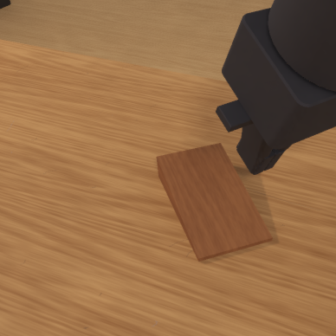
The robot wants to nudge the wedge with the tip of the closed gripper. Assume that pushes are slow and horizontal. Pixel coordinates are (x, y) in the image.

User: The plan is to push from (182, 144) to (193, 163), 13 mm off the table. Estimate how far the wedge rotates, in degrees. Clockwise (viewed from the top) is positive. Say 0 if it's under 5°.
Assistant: 0
